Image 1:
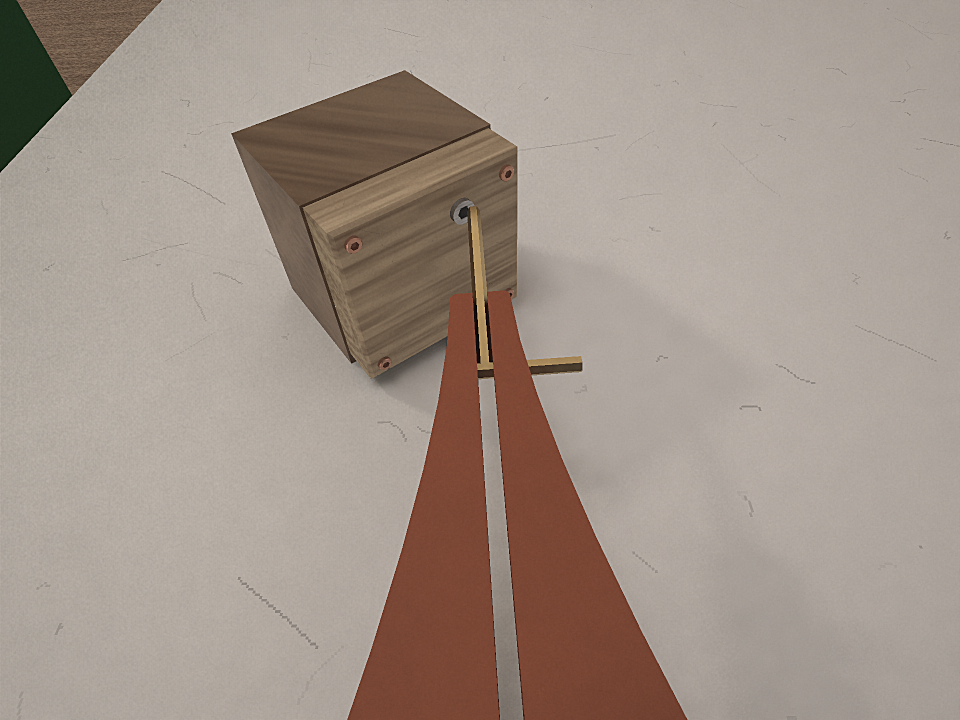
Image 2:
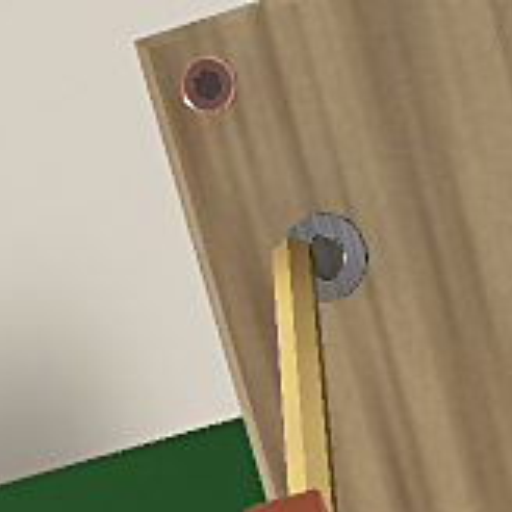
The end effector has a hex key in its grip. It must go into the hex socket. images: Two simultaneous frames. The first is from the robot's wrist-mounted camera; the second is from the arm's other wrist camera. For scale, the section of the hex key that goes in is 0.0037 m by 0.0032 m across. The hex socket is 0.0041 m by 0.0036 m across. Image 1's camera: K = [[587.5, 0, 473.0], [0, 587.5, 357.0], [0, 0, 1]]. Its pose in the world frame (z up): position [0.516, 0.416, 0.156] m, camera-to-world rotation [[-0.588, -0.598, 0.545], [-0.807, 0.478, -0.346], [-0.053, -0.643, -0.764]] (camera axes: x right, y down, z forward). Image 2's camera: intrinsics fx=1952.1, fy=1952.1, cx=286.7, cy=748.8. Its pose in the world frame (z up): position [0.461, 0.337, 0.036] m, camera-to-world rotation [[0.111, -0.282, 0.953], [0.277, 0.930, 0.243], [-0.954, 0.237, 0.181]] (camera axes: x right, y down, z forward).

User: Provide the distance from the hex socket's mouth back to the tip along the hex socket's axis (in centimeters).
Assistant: 0.31
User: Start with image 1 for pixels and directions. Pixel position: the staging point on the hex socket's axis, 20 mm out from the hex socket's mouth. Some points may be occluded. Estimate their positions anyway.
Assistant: (507, 247)
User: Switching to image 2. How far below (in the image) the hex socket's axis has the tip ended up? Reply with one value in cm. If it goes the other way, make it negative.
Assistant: -0.05
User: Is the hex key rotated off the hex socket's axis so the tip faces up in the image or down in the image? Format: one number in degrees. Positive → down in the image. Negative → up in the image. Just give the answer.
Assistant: -32
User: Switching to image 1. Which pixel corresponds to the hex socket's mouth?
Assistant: (464, 212)
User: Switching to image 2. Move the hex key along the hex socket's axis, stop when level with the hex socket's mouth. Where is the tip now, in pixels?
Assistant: (297, 251)
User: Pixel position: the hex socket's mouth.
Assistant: (322, 258)
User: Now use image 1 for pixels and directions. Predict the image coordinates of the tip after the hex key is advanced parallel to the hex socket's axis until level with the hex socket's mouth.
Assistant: (467, 205)
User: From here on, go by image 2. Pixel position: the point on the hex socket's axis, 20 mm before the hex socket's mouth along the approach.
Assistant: (297, 269)
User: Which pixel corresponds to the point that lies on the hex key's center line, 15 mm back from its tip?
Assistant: (302, 362)
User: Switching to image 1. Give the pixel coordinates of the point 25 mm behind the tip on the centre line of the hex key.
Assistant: (477, 268)
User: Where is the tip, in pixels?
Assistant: (473, 210)
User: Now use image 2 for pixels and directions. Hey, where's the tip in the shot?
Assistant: (293, 253)
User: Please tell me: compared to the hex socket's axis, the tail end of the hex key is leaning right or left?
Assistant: Right
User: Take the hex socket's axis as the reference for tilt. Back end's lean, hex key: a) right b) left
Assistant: a
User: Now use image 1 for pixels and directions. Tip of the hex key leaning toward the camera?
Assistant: No
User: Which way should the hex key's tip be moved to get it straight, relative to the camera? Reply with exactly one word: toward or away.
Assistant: toward
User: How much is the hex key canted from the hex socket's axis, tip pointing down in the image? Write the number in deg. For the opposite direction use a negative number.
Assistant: -25
